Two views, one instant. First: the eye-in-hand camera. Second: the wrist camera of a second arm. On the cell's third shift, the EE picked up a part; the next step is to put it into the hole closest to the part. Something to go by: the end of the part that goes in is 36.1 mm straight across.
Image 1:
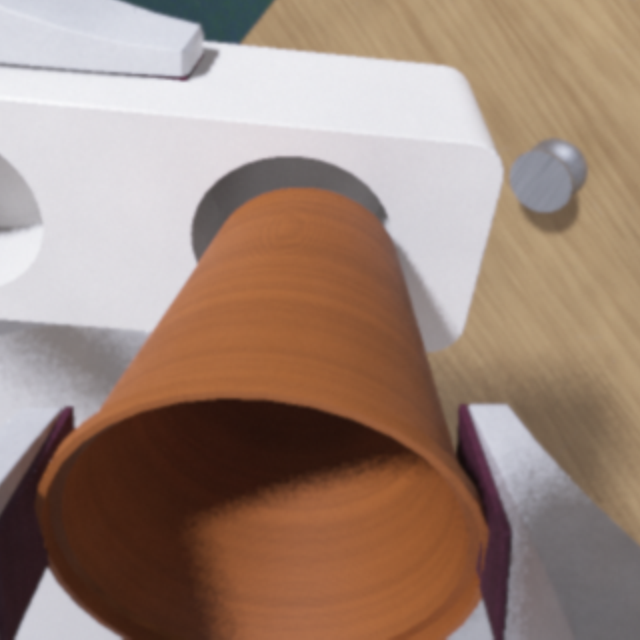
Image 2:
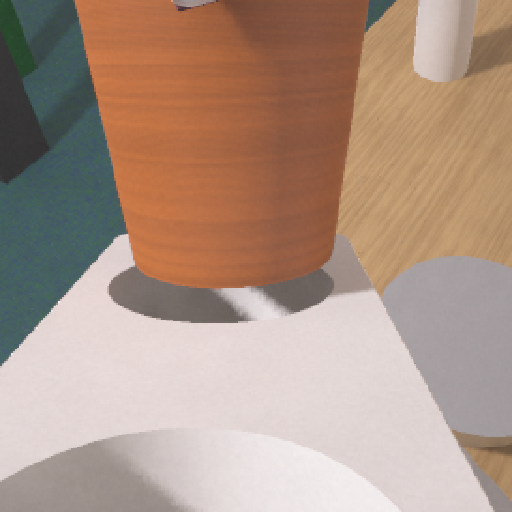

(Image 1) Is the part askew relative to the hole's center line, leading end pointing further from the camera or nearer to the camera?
Further
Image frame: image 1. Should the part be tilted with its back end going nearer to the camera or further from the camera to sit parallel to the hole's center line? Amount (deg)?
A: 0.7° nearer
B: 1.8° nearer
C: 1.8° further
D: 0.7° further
C
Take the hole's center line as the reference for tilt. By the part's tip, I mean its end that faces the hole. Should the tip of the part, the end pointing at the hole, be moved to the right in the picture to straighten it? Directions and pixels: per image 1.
No
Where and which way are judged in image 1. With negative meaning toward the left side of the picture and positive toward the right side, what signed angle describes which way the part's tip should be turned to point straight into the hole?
-3.5°
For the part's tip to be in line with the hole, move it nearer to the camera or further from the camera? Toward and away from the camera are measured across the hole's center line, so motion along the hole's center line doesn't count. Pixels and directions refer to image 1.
Nearer
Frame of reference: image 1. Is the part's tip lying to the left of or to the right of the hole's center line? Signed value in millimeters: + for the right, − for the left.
+3.1
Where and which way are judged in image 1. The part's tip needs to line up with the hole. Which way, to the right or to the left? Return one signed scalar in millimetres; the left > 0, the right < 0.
+3.1
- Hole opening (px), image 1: (291, 242)
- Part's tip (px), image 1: (305, 267)
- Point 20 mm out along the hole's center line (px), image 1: (285, 313)
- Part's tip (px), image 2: (233, 250)
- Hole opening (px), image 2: (222, 281)
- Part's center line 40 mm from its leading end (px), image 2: (225, 28)
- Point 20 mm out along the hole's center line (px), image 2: (221, 171)
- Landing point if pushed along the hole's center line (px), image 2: (234, 275)
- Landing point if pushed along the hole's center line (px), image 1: (306, 252)
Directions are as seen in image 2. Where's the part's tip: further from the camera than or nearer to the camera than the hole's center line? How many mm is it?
Further, 3.1 mm
